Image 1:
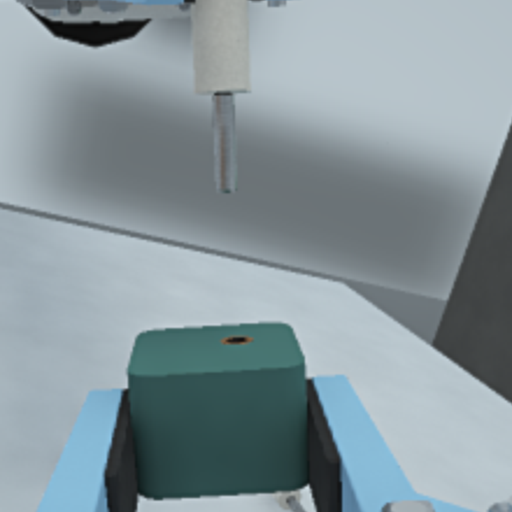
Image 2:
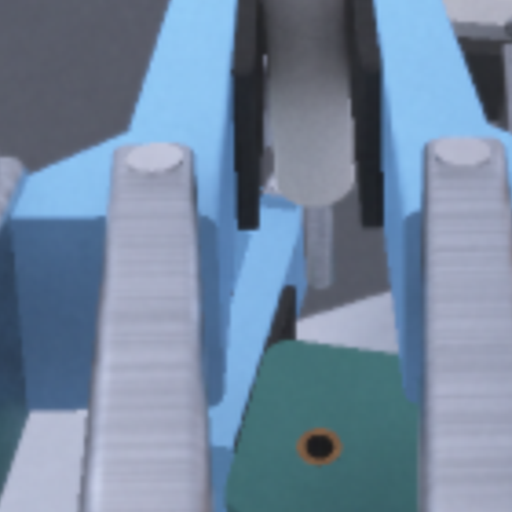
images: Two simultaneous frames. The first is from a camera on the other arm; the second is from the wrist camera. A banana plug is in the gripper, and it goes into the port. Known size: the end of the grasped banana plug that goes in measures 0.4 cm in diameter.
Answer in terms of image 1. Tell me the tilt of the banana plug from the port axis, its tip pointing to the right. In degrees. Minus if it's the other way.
-0.9
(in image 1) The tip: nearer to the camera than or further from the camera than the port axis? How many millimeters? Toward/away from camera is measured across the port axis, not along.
Nearer, 2 mm
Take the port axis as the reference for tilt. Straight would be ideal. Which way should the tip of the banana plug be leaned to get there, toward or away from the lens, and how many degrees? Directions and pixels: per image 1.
Away from the lens, 3.7°
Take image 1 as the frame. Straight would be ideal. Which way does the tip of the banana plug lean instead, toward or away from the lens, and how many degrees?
Toward the lens, 3.7°
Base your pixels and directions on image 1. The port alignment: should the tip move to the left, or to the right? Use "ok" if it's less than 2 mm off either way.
ok
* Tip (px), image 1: (227, 192)
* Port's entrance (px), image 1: (236, 340)
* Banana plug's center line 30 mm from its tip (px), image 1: (220, 23)
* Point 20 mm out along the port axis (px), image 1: (231, 239)
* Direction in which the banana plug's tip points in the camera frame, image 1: [0.05, 0.98, 0.18]
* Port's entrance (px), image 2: (319, 446)
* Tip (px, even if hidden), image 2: (320, 280)
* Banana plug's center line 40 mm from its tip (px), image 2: (306, 40)
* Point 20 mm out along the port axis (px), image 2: (317, 340)
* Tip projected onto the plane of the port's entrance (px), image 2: (323, 437)
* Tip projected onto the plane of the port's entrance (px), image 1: (235, 342)
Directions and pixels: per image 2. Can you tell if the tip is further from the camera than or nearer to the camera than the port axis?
Further
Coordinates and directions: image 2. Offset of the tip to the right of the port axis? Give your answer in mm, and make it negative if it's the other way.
+1
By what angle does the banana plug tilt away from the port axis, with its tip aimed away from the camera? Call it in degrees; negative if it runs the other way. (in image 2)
+3.4
